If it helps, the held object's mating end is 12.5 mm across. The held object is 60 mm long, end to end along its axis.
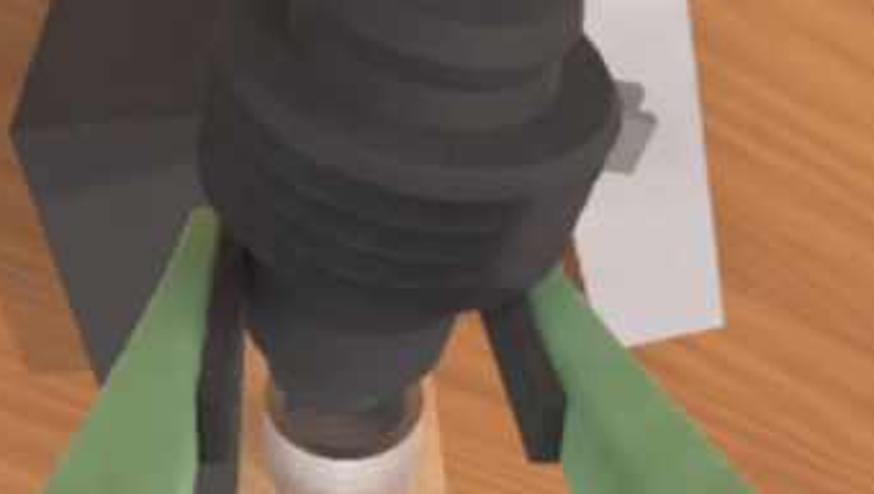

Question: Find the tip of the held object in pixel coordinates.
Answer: (328,365)
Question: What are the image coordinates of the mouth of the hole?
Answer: (343,394)
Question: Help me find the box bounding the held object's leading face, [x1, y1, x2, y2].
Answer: [268, 318, 388, 415]
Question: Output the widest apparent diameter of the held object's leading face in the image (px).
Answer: 123
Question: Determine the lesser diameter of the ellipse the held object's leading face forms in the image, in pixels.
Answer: 93
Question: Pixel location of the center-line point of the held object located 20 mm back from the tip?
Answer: (373,213)
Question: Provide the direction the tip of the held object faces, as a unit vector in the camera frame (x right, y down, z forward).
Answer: [-0.17, 0.72, 0.67]
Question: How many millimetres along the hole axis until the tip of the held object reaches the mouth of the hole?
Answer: 4.7 mm
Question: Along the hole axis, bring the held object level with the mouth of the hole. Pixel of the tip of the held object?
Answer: (327,396)
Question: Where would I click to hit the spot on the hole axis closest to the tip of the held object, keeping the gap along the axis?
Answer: (345,363)
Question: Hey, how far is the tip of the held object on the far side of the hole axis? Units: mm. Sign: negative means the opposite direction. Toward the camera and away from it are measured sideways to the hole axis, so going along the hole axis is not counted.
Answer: -0.3
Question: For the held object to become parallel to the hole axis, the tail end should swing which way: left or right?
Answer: left
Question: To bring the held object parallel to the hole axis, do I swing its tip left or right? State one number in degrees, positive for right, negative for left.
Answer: 10
